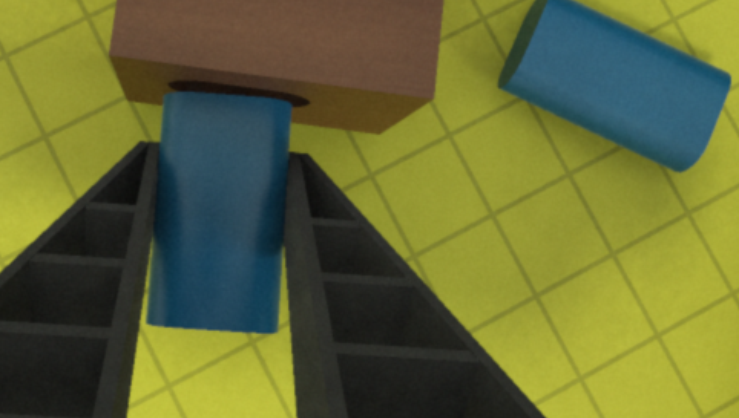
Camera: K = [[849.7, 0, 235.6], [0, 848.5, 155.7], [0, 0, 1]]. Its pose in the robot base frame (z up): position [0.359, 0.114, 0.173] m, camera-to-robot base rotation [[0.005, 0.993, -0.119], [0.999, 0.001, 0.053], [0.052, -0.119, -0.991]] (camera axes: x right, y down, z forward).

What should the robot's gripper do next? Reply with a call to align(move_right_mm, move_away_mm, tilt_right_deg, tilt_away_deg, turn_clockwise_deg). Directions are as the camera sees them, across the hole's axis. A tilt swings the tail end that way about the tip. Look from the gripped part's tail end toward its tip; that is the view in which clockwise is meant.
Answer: align(1.5, -2.8, -3, 0, 0)

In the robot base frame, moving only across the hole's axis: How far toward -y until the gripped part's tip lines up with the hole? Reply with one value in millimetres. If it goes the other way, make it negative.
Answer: -1.4

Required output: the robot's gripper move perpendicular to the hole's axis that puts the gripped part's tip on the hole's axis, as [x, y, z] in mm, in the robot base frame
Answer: [0.2, 1.4, 2.9]

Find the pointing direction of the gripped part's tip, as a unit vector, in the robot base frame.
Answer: [-1.00, 0.07, 0.00]
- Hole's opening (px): [239, 94]
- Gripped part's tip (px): [227, 101]
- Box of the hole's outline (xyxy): [168, 80, 310, 107]
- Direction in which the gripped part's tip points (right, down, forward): [0.07, -0.99, 0.13]
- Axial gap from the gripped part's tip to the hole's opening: 0.7 mm
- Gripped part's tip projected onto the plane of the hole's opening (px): [228, 96]
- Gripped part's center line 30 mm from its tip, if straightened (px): [201, 304]
